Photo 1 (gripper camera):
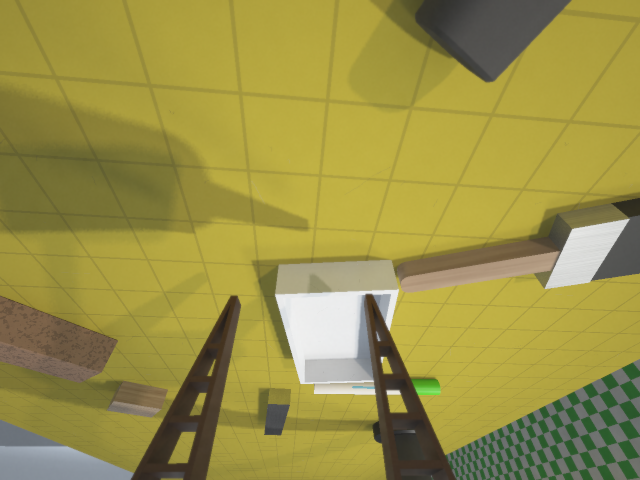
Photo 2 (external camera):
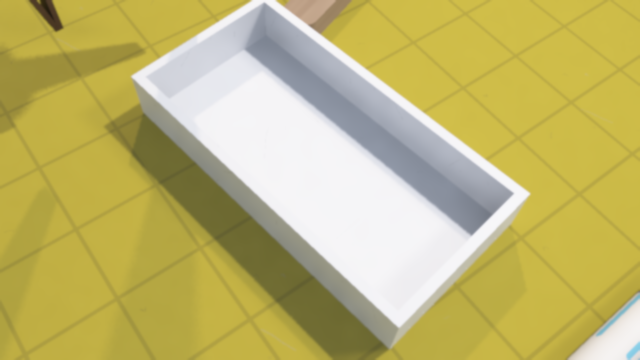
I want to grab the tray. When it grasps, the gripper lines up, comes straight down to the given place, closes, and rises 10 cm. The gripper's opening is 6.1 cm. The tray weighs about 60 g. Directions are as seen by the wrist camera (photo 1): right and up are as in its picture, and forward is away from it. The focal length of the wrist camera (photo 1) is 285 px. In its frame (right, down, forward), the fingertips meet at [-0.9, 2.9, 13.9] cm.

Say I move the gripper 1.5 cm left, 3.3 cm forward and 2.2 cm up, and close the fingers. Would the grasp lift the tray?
No.
